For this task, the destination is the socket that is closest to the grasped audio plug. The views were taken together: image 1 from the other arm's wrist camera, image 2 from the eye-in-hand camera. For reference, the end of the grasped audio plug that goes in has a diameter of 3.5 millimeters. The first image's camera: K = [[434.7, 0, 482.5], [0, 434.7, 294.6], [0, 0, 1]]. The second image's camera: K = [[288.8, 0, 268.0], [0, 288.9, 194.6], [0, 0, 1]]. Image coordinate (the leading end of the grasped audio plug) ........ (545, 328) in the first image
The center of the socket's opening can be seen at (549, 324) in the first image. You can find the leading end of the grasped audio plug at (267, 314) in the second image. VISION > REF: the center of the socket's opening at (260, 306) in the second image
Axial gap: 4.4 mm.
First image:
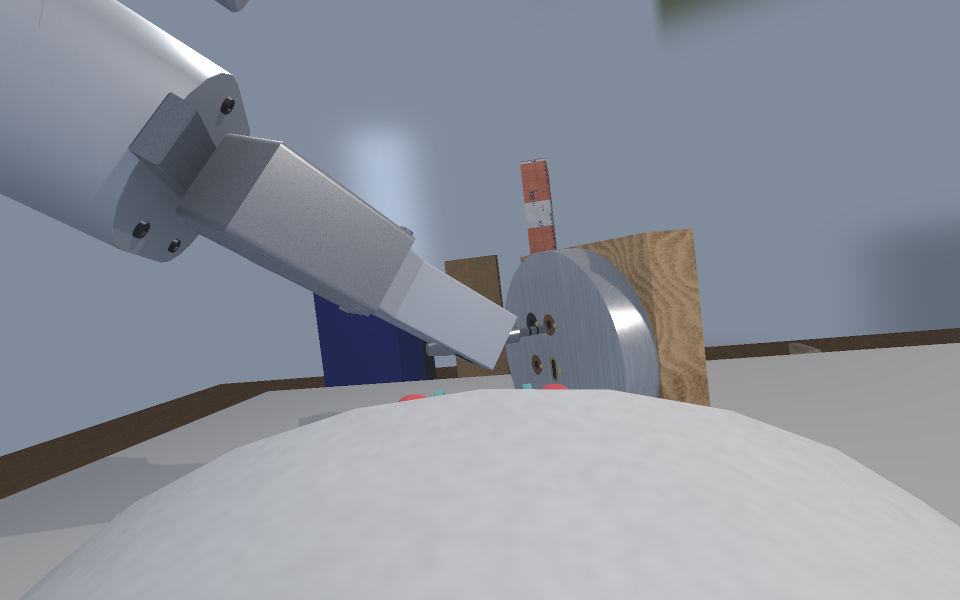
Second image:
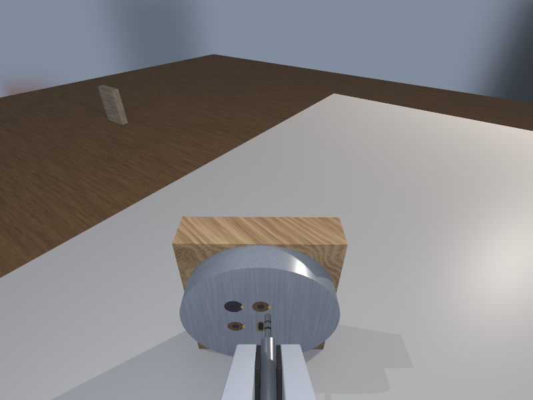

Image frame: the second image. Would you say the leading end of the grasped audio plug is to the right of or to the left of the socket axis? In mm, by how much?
right, 4 mm

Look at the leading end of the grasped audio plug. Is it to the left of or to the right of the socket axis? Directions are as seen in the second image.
right

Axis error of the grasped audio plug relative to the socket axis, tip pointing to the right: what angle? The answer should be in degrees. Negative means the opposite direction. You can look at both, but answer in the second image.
-1

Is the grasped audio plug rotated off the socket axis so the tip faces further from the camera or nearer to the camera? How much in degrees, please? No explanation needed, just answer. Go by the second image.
0°

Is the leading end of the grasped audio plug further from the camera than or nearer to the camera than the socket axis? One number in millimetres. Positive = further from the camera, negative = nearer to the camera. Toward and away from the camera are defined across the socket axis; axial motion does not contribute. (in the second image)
1
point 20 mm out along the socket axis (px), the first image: (508, 332)
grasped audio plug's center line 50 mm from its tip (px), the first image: (431, 348)
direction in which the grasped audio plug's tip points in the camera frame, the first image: [0.91, -0.12, 0.41]
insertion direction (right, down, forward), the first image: [0.91, -0.12, 0.40]
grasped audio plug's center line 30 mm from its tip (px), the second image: (268, 375)
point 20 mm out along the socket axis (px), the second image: (259, 343)
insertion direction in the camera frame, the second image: [0.00, -0.58, 0.82]
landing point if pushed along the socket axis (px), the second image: (267, 307)
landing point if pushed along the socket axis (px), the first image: (554, 326)

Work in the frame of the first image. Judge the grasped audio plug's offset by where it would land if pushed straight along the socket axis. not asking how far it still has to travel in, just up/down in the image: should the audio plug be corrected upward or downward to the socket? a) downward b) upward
b

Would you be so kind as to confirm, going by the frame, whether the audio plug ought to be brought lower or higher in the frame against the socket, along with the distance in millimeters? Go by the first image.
Higher, 1 mm
